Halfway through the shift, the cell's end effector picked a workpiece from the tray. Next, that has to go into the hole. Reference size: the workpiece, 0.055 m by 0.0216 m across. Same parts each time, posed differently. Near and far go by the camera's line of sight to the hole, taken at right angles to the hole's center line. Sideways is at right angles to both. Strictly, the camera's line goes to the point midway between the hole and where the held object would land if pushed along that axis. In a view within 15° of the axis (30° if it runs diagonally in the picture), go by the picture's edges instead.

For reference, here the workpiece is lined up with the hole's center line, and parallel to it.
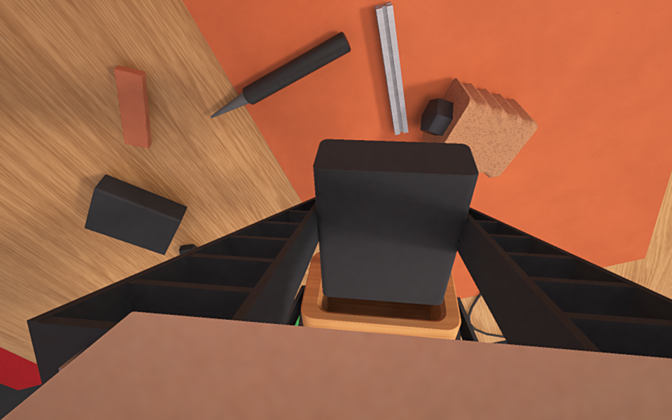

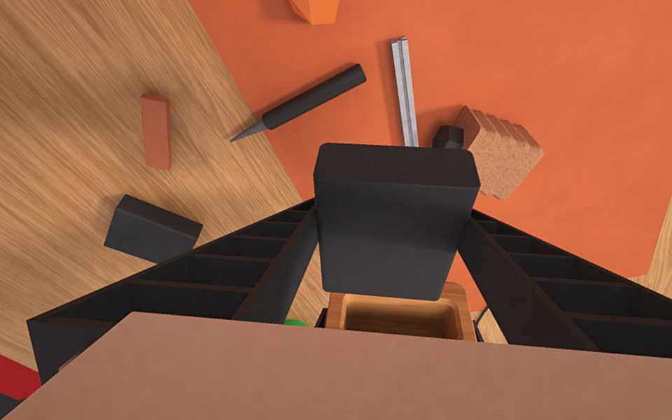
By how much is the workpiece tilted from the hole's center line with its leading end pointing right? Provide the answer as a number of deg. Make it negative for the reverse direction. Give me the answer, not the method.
-1.6
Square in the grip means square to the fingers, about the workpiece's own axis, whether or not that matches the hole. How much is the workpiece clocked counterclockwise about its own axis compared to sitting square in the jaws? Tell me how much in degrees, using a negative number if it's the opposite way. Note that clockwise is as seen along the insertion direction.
-0.1
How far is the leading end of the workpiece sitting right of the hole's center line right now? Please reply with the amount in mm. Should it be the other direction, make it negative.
-11.8
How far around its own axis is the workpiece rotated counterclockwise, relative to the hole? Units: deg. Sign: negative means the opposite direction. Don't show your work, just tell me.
0.0
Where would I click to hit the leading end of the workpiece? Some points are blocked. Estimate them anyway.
(380, 277)
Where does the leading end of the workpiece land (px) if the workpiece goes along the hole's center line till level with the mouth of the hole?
(377, 308)

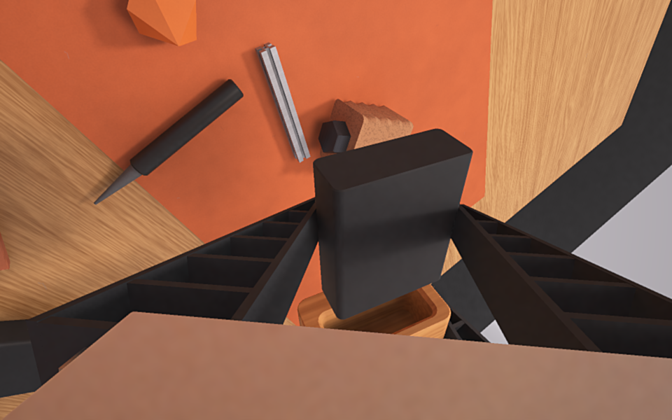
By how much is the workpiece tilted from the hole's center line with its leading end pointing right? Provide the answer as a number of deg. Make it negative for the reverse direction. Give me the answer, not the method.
-0.2
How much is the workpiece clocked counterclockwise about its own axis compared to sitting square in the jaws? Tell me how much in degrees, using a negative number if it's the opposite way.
30.9
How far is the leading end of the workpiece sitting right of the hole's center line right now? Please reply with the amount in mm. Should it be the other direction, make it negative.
0.3
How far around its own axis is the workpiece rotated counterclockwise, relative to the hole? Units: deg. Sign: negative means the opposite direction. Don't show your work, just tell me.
0.0
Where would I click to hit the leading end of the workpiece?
(381, 282)
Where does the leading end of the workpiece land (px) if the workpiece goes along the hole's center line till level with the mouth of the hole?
(378, 314)

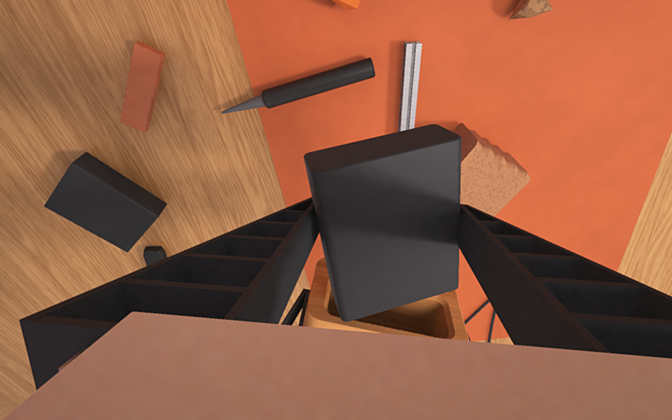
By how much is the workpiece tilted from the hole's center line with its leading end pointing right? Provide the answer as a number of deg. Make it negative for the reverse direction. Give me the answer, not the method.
18.8
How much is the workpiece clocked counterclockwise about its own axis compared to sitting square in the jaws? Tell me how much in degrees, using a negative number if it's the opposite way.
20.1
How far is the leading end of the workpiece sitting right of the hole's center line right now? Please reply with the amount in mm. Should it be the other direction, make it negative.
-0.2
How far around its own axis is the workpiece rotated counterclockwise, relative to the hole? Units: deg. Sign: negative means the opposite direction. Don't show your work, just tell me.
19.2
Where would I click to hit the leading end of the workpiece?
(394, 290)
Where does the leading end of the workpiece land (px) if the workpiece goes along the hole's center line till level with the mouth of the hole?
(388, 304)

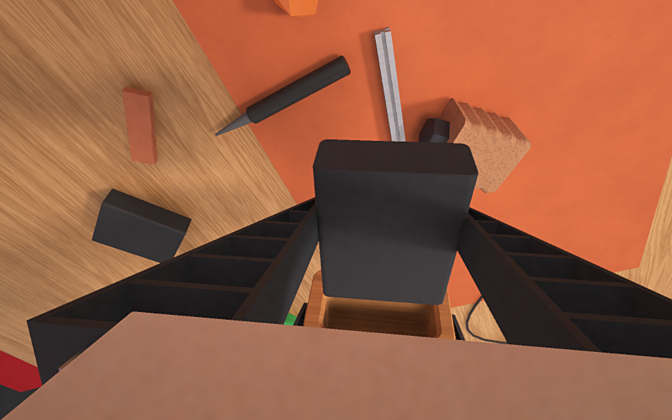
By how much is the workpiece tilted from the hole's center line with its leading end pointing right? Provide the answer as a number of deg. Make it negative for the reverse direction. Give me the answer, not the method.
0.2
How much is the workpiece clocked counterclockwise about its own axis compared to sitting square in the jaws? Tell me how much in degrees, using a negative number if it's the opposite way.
0.0
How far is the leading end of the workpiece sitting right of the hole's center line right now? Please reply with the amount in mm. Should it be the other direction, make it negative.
0.1
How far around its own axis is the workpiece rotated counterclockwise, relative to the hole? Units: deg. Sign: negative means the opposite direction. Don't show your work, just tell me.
0.0
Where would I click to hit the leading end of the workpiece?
(382, 282)
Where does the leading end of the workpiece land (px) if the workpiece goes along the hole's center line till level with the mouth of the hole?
(379, 310)

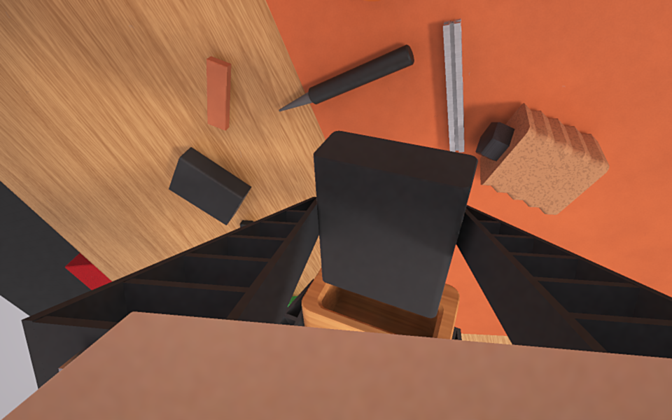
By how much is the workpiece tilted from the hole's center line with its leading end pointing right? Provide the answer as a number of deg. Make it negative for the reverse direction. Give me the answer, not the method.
0.0
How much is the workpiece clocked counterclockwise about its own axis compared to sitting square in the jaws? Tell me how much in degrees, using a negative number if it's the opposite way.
-17.4
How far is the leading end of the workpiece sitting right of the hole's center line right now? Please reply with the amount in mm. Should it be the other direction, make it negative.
0.2
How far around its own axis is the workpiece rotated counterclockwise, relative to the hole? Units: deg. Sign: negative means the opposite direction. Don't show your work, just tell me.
0.0
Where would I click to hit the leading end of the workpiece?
(381, 282)
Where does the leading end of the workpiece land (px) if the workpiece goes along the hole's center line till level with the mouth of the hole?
(379, 303)
